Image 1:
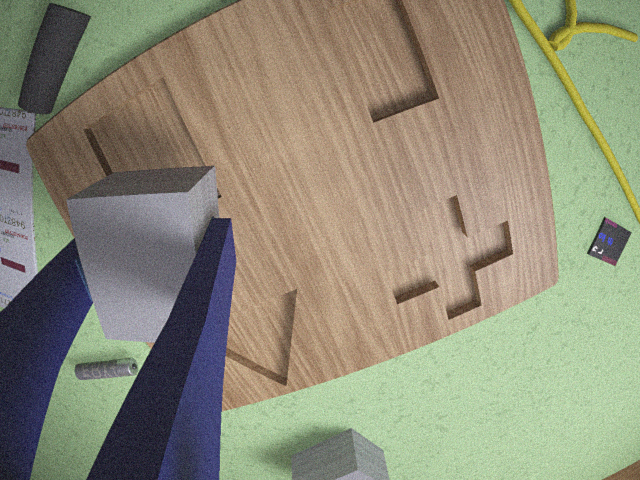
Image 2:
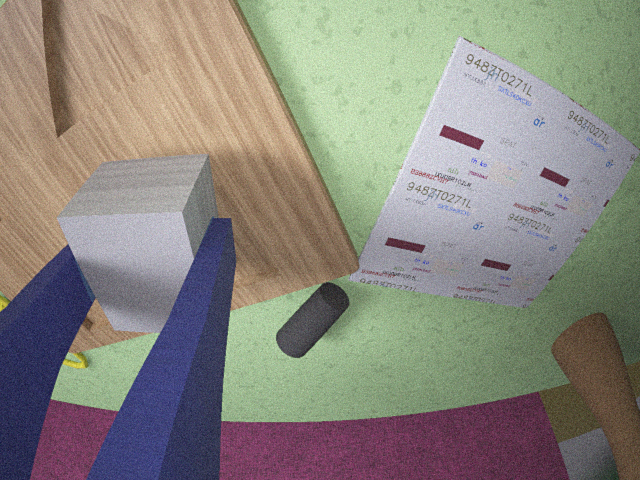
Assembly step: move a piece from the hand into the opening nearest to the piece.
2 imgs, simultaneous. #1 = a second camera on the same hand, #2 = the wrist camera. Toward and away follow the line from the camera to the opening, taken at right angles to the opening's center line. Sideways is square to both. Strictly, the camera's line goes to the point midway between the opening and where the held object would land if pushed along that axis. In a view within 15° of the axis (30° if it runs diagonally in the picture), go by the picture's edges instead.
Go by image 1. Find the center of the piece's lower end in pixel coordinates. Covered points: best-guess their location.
[170, 234]
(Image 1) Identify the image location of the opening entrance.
[148, 161]
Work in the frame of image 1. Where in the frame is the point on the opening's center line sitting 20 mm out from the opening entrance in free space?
[127, 173]
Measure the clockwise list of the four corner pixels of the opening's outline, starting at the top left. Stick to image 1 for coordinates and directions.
[83, 129], [163, 77], [221, 196], [140, 237]
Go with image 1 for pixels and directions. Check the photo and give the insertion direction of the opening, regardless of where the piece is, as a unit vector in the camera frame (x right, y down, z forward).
[-0.05, -0.40, 0.91]
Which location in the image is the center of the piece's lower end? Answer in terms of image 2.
[167, 218]
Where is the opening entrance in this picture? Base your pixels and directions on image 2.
[212, 249]
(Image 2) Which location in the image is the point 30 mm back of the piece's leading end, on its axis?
[142, 275]
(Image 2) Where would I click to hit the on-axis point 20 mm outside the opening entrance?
[204, 281]
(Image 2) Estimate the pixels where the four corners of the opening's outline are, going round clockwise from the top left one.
[141, 221], [222, 183], [281, 274], [206, 298]
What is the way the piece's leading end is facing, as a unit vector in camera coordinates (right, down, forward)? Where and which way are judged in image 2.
[-0.05, -0.63, 0.77]
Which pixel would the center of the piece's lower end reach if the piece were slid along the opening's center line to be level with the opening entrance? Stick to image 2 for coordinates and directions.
[176, 199]
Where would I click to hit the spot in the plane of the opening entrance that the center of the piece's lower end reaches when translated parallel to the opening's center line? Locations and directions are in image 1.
[180, 221]
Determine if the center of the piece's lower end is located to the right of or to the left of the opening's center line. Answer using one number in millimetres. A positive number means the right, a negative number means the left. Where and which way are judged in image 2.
-22
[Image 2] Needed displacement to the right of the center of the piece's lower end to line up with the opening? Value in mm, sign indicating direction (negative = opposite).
+22
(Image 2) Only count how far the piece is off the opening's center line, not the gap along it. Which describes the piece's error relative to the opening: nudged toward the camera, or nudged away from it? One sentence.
It's nudged toward the camera.
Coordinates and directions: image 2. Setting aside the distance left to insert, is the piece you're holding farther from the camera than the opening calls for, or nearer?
Nearer
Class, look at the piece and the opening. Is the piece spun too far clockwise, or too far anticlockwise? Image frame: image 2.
clockwise
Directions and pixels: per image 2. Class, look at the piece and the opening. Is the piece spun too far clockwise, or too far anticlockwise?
clockwise
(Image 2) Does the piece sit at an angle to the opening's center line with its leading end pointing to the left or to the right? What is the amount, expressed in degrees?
0°
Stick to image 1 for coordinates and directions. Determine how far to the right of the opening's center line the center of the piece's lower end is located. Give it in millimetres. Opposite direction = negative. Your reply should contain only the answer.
+11
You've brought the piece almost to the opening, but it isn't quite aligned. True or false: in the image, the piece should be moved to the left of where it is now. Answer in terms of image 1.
True
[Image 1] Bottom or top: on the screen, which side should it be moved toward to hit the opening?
top
